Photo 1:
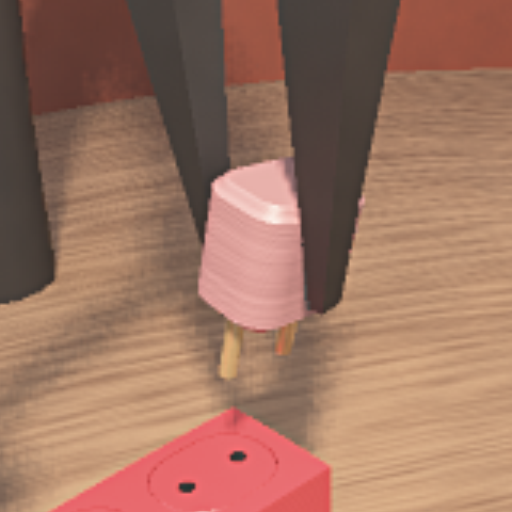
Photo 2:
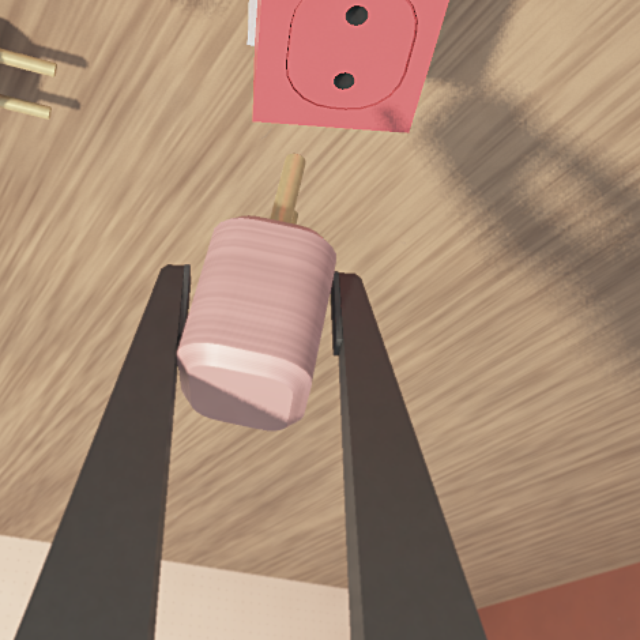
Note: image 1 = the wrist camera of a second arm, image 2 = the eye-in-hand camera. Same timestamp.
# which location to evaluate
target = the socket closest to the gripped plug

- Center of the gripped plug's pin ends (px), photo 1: (255, 362)
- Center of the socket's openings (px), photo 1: (212, 471)
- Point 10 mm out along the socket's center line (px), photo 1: (209, 443)
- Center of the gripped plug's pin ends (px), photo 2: (292, 186)
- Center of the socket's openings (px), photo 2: (350, 49)
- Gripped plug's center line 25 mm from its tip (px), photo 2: (269, 281)
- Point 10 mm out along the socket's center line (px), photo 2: (352, 77)
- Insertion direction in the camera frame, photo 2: [-0.02, -0.84, 0.54]
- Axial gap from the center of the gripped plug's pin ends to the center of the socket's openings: 39.3 mm
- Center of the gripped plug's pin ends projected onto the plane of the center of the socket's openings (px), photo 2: (291, 67)
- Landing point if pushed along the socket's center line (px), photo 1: (262, 482)
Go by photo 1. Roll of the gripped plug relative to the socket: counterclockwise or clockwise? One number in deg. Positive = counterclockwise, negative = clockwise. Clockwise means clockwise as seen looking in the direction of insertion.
0.9
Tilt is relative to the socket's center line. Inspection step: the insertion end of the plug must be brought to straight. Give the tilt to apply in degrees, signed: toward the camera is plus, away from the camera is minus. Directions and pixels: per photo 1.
5.5°
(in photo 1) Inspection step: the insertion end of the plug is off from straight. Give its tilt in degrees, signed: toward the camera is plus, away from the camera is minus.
-5.5°
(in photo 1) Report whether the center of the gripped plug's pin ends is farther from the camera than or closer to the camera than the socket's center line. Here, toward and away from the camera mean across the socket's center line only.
Closer
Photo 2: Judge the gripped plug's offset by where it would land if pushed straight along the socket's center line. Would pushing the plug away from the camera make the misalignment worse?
Yes
